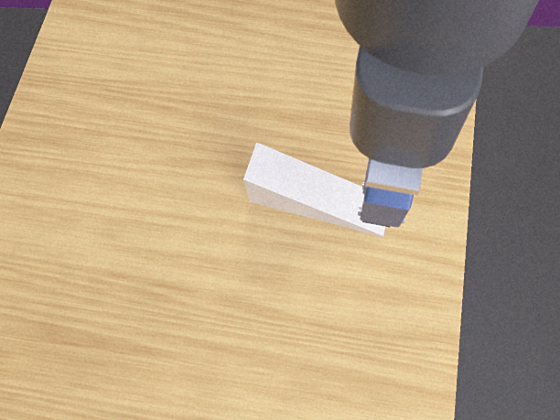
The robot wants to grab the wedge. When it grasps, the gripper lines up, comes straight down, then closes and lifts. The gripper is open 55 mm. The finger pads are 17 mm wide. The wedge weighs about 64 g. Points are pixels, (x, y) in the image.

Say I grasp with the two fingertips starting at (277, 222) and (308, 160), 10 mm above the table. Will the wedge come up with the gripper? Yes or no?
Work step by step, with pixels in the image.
Way in: clear.
The fingers overlap it by 26 mm from their tips.
Width at the pads: 31 mm
Once gripped, the pads press on it about 5° from head-on.
Weight: about 64 g
Center of mass: (301, 189), 6 mm horizontally from the middle of where it's gripped
The pads can hold that.
Answer: Yes
